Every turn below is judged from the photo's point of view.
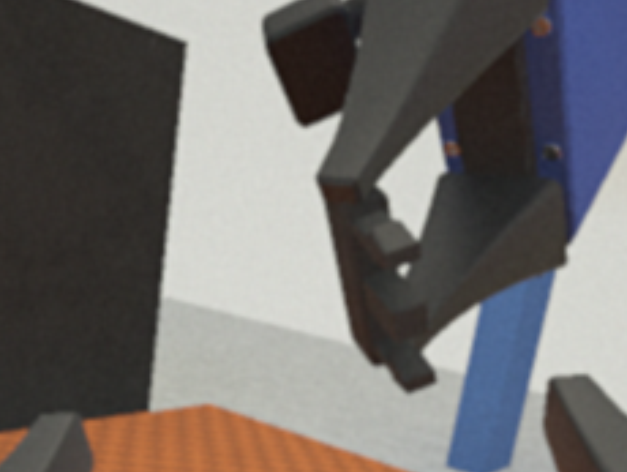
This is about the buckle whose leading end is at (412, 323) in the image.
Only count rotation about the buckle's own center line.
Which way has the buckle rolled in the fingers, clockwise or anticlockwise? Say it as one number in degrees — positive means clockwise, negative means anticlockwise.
9
